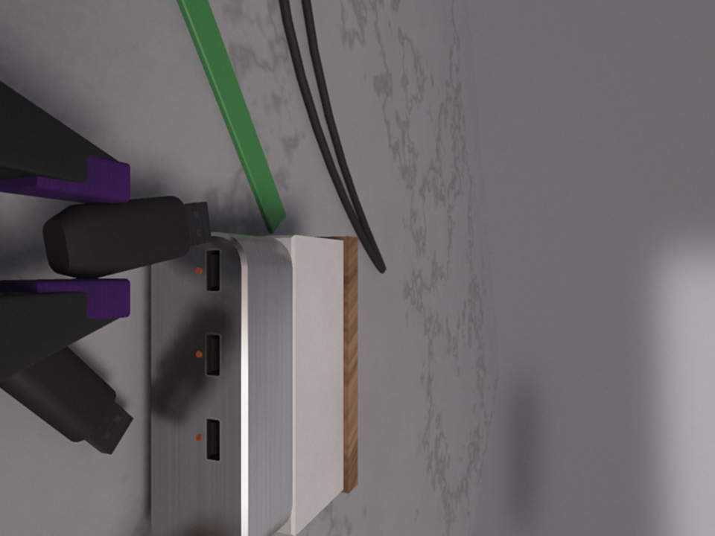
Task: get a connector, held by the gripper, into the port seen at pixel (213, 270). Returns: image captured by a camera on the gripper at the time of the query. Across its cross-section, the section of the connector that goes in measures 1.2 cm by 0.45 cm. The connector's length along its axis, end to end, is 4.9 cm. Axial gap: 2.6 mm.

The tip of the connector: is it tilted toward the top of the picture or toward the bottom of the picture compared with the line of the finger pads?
up
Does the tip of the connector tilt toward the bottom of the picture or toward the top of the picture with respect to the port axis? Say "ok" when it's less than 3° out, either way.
up
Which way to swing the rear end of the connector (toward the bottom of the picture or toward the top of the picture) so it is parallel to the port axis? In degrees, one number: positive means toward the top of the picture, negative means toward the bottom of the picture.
11
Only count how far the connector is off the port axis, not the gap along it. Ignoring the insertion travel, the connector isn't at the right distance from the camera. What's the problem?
It's too far from the camera.
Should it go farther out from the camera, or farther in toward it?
Farther in toward the camera, 2.2 mm.
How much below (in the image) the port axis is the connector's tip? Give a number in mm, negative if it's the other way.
-14.5
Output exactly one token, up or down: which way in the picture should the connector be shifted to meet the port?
down
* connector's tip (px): (203, 221)
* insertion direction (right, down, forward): [0.38, 0.00, 0.92]
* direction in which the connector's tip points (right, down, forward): [0.38, -0.19, 0.90]
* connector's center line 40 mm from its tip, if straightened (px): (88, 207)
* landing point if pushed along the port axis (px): (209, 222)
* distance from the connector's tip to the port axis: 14.7 mm
